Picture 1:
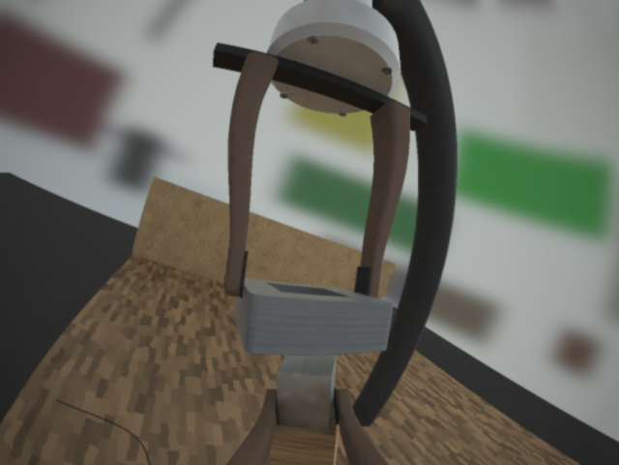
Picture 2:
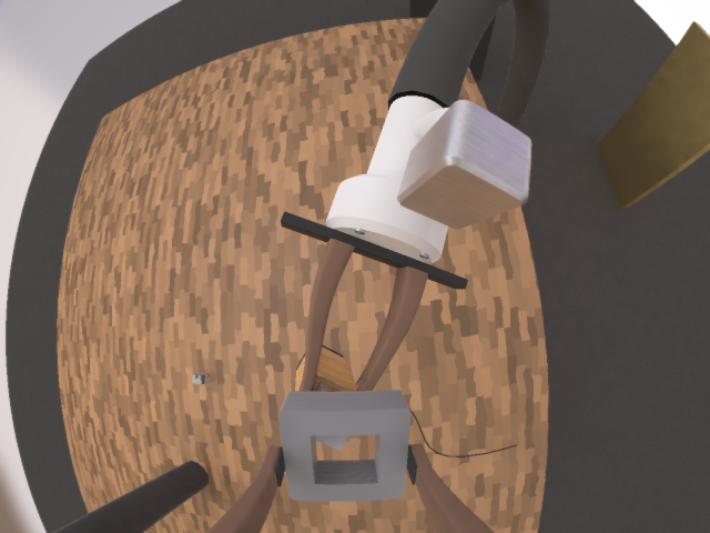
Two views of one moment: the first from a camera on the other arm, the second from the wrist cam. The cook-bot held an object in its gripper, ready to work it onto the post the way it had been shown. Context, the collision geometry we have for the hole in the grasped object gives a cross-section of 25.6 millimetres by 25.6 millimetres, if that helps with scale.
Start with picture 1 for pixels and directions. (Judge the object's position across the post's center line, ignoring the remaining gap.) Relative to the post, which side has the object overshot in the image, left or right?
Left

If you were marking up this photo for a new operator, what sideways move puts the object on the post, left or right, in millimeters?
Right, 3 mm

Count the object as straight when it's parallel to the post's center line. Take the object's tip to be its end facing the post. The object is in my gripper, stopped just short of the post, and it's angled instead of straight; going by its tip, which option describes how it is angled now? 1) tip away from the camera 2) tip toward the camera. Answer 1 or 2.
2

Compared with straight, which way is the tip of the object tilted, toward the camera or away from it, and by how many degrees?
Toward the camera, 4°

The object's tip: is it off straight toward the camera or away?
Toward, by 4°.

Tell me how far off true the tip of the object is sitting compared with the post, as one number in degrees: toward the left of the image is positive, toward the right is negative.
6°

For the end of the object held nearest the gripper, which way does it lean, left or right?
right

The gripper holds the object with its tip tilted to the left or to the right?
The tip is tilted to the left.

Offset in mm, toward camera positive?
4 mm

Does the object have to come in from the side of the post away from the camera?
No

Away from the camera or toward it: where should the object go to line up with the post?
Away from it
